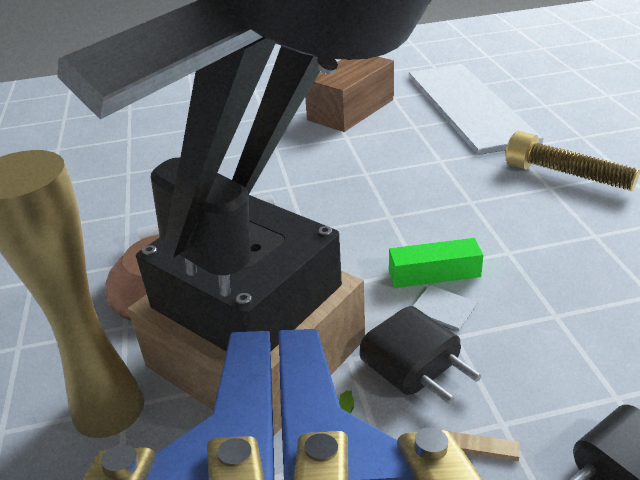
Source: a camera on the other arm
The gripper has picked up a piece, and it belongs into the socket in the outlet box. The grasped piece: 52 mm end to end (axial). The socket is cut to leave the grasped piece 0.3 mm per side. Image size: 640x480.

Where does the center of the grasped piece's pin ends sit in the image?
(208, 282)
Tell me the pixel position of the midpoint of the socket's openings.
(239, 240)
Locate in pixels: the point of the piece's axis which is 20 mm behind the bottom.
(204, 246)
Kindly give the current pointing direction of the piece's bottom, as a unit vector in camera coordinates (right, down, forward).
[-0.04, 0.76, 0.65]
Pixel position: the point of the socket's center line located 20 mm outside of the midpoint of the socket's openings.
(233, 204)
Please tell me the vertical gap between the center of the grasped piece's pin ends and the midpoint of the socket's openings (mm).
4
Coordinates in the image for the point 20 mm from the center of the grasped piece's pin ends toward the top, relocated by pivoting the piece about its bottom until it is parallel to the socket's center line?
(200, 244)
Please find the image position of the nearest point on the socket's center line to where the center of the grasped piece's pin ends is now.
(238, 233)
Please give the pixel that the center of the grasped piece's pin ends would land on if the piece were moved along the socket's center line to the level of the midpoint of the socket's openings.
(209, 289)
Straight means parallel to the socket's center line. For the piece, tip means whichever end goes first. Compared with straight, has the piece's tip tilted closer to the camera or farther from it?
Farther from the camera.
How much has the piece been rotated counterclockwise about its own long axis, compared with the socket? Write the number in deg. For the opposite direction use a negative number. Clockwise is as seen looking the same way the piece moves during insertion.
0
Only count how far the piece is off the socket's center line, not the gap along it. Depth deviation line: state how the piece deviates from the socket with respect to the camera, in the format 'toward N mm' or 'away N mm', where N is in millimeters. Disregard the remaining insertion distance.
toward 30 mm
